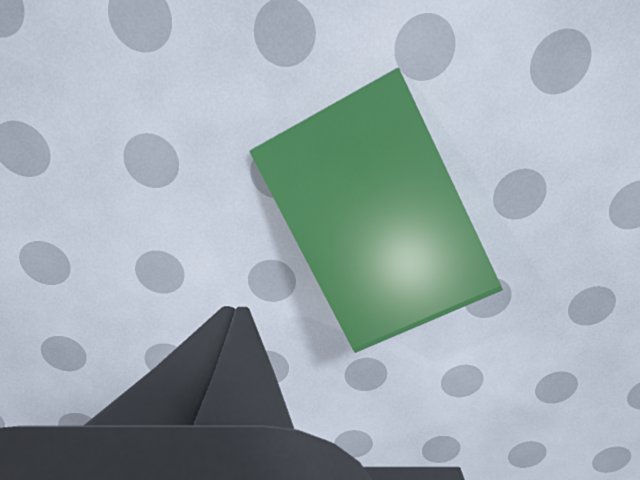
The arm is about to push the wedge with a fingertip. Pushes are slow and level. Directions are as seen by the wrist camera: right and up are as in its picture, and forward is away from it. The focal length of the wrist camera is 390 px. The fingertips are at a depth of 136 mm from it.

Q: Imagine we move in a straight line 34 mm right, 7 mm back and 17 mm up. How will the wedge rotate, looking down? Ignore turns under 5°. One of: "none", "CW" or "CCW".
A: none

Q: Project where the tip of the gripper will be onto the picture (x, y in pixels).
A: [334, 268]

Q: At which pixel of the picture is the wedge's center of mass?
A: [384, 238]
